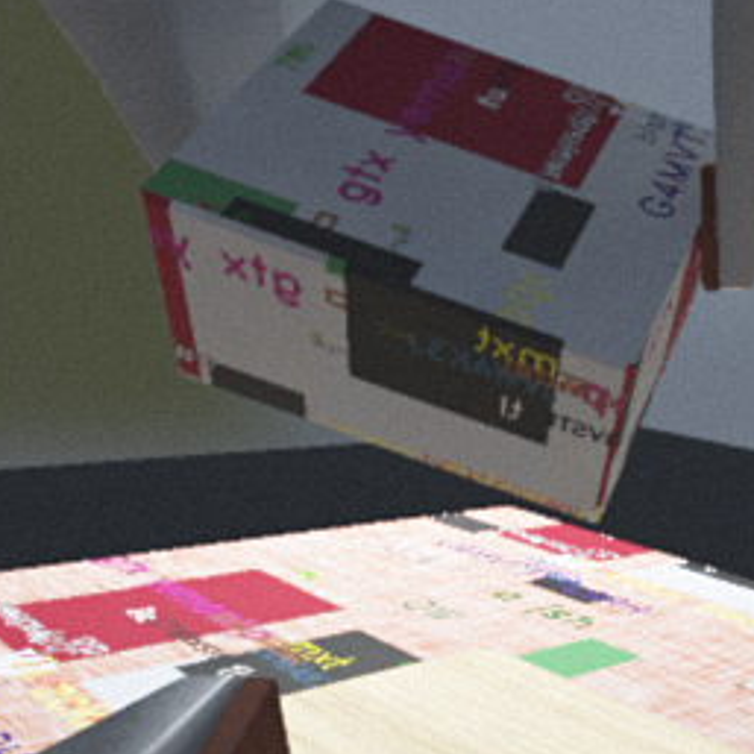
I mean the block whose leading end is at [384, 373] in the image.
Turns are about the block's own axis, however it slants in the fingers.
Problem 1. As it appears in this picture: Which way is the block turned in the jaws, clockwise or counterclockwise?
clockwise

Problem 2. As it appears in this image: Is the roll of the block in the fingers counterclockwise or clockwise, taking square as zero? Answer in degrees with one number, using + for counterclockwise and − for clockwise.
-19

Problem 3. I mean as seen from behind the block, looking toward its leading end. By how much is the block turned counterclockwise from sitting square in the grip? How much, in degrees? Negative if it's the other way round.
19
